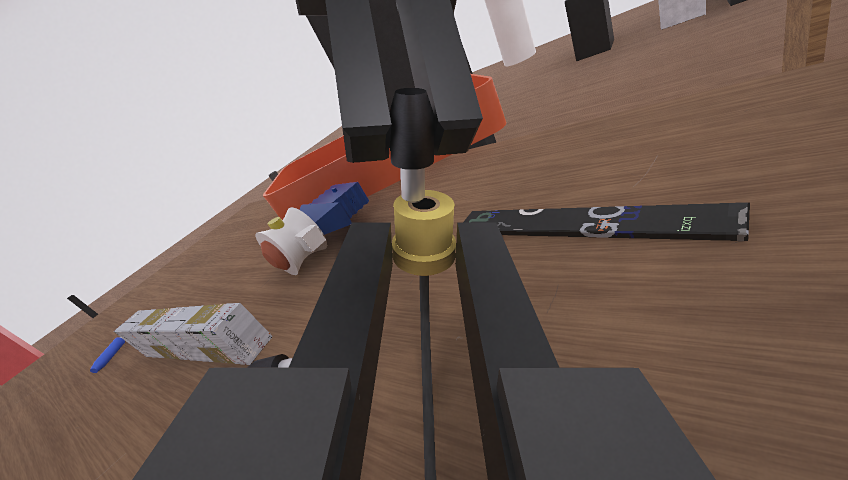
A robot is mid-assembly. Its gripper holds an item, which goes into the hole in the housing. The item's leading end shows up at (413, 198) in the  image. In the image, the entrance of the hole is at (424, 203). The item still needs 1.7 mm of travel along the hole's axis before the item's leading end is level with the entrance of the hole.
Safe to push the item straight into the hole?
Not yet. Move the item 3.7 mm to the right. Then slide it straight in.
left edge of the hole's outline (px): (412, 203)
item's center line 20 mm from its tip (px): (412, 142)
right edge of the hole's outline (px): (435, 203)
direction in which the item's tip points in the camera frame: [0.00, 0.82, 0.58]
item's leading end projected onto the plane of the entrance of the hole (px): (413, 203)
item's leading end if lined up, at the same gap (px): (424, 199)
